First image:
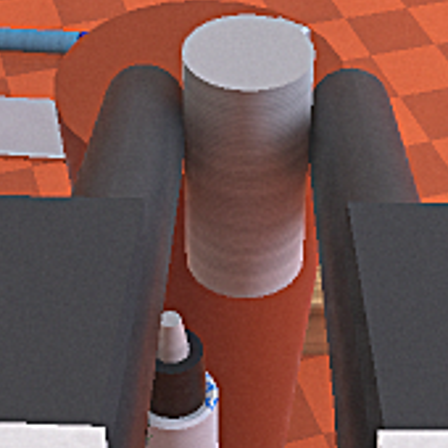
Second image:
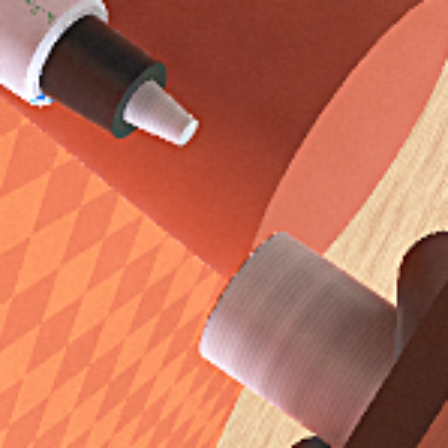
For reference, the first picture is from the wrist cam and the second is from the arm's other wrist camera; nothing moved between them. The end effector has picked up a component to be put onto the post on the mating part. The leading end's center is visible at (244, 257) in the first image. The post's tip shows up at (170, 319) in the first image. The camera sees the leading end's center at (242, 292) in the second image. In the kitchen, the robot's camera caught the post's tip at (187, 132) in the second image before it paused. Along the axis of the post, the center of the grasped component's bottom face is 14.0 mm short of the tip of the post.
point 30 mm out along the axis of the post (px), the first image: (163, 152)
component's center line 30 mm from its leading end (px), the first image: (248, 69)
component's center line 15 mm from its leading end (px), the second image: (364, 376)
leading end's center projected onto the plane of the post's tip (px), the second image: (134, 218)
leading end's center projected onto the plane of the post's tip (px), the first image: (243, 330)

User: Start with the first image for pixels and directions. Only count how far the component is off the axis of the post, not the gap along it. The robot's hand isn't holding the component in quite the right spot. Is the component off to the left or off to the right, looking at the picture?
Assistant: It's off to the right.

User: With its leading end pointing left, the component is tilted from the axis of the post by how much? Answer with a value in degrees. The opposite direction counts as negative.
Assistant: 0

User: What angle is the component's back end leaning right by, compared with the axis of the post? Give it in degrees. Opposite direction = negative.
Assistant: 0

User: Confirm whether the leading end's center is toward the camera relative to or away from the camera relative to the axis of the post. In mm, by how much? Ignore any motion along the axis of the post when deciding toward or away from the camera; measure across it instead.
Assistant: toward, 2 mm
